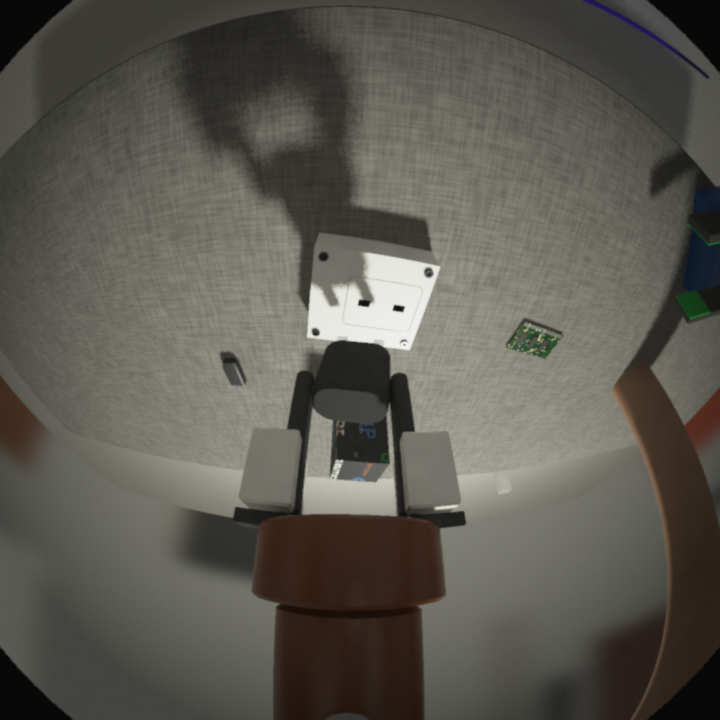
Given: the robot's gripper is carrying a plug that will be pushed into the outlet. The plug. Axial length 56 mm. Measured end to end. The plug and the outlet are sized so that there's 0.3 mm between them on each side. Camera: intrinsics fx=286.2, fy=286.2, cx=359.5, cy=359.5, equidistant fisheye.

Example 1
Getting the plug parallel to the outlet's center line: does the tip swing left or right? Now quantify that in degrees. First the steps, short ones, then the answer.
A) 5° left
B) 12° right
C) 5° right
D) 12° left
Tip at (360, 340)
50 mm back along its center line: (350, 398)
If it were straight, that would be at (361, 407)
The difference has a component of 9.9 px left
At about 2.09 px/mm, that's 9.9 / 2.09 = 4.7 mm
Its rear end leans asin(4.7 / 50) = 5° that way, so its tip points right
So: A
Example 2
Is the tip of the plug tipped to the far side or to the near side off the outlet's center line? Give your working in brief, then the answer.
If it were straight, the plug would be seen about 41° from end-on
It's seen about 34° from end-on
Its rear end leans 41 - 34 = 7° to the near side, so its tip points to the far side
So: far side
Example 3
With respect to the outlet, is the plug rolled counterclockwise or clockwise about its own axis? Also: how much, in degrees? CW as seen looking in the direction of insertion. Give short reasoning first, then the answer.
Across its tip, its midline runs from (337, 338) to (384, 342)
Matched to the outlet, that would run from (338, 335) to (383, 344)
So it's rolled about 8° counterclockwise
So: counterclockwise, 8°
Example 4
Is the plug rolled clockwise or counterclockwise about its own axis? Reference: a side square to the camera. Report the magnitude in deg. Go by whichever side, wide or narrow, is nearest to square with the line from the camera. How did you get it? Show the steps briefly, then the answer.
Across its tip, its midline runs from (337, 338) to (384, 342)
Square to the camera, that would run from (337, 336) to (383, 344)
So it's rolled about 6° counterclockwise
So: counterclockwise, 6°
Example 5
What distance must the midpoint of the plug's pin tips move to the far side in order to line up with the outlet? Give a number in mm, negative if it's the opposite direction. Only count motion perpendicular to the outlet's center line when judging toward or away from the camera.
-13.1
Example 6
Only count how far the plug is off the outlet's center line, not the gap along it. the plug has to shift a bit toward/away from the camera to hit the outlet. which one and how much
toward, 13.1 mm
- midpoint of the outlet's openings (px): (381, 305)
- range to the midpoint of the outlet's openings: 17.8 cm
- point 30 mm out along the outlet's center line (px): (384, 337)
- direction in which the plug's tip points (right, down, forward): [0.10, -0.60, 0.79]
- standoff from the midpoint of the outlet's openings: 16.2 mm
